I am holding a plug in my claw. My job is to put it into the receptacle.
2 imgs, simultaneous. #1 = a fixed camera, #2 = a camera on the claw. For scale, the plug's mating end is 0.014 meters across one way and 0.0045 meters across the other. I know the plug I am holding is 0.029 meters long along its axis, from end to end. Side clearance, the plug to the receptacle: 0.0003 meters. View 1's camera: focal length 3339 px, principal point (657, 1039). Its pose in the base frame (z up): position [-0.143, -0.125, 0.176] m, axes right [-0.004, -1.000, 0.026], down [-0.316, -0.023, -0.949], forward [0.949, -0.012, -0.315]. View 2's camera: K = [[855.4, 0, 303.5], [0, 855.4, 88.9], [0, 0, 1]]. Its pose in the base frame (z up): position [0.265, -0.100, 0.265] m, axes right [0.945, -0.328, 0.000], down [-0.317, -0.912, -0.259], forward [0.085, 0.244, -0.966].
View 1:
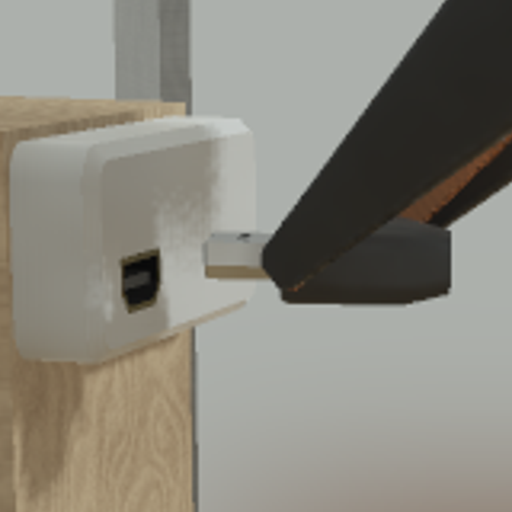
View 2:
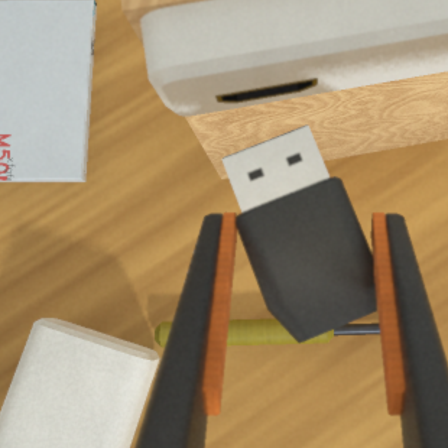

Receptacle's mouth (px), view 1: (141, 281)
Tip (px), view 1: (208, 255)
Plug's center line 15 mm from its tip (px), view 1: (333, 259)
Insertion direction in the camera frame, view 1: [-0.99, -0.07, 0.13]
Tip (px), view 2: (265, 143)
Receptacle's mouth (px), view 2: (267, 92)
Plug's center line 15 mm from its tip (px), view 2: (301, 235)
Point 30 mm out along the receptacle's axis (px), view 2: (300, 281)
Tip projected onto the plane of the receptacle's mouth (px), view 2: (255, 88)
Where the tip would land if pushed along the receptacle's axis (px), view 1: (136, 252)
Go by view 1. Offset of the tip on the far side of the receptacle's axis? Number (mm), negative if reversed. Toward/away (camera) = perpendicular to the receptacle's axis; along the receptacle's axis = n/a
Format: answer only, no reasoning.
-2
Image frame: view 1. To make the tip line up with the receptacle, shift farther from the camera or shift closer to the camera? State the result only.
Farther
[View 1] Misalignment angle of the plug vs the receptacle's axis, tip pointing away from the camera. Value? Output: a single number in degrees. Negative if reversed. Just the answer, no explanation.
-11
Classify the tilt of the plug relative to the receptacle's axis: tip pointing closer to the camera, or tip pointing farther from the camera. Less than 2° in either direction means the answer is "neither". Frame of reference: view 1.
Closer
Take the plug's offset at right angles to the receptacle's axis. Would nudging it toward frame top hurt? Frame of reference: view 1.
Yes
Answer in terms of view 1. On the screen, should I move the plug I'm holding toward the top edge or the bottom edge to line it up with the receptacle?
bottom
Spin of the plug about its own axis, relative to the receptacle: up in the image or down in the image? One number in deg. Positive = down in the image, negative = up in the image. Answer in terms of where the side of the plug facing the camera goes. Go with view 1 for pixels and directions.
0
